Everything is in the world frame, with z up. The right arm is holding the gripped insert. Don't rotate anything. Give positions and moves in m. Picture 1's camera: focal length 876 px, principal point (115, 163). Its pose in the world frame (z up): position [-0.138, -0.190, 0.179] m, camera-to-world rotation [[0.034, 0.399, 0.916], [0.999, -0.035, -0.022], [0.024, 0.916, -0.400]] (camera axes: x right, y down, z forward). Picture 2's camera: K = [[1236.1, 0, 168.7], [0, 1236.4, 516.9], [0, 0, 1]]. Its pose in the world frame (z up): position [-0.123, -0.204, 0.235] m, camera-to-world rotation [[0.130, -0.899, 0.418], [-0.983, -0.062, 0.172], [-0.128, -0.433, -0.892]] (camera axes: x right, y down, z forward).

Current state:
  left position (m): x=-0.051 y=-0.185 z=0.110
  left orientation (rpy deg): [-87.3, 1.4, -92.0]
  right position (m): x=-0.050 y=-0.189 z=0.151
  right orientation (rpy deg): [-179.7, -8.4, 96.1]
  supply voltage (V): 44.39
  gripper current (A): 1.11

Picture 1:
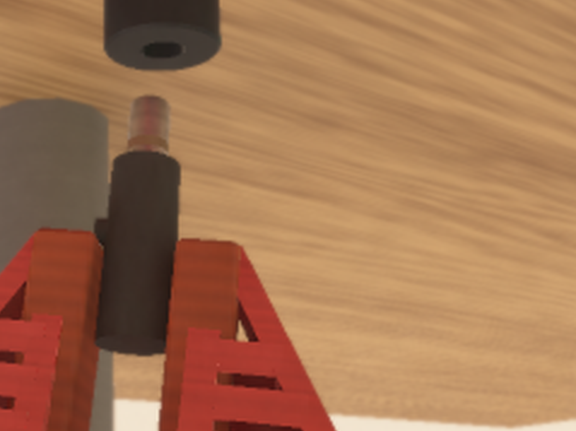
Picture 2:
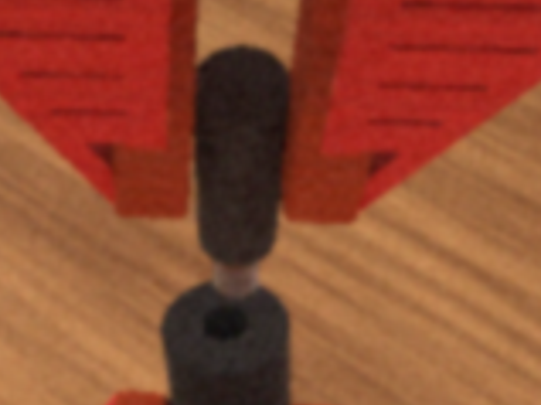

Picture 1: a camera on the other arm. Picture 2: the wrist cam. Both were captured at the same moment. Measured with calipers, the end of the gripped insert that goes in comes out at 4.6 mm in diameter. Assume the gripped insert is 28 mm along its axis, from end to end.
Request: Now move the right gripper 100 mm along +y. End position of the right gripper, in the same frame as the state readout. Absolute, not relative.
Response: x=-0.050 y=-0.089 z=0.151

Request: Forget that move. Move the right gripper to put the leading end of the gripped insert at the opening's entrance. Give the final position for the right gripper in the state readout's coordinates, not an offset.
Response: x=-0.051 y=-0.187 z=0.144
